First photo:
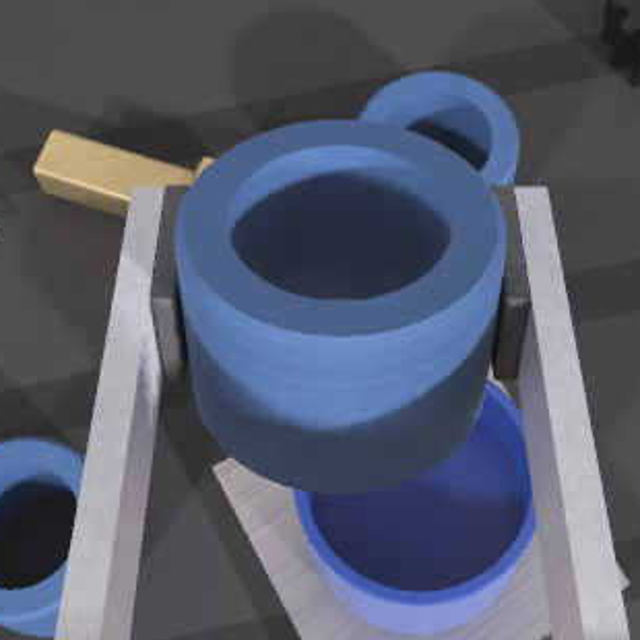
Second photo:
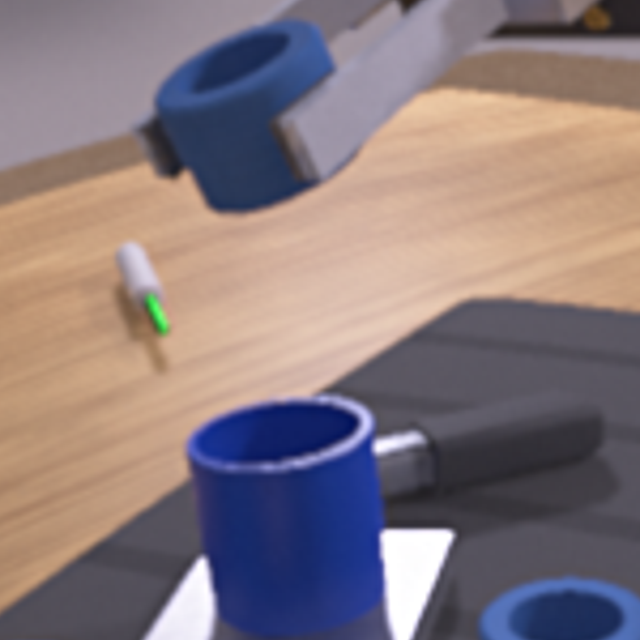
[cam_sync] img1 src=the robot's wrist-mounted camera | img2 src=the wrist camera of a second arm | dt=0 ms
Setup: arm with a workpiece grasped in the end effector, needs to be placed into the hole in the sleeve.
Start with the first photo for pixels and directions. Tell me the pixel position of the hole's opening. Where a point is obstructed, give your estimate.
(418, 476)
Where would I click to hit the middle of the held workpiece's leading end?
(339, 370)
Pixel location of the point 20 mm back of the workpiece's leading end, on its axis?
(340, 218)
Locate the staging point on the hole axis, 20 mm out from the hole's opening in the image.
(420, 436)
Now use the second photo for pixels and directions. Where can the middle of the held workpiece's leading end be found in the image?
(283, 165)
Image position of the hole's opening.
(278, 431)
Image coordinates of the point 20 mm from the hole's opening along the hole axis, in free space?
(264, 324)
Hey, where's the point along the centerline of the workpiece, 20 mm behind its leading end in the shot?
(233, 62)
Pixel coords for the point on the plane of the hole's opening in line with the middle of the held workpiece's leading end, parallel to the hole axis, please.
(315, 437)
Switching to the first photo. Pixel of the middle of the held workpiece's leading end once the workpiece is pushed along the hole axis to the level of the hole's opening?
(356, 485)
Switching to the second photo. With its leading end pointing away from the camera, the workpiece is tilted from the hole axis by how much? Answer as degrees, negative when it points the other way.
13
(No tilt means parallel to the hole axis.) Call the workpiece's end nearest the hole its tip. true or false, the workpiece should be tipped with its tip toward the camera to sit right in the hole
true
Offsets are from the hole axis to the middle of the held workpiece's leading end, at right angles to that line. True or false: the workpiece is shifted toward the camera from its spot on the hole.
True
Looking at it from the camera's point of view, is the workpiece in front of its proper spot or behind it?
front
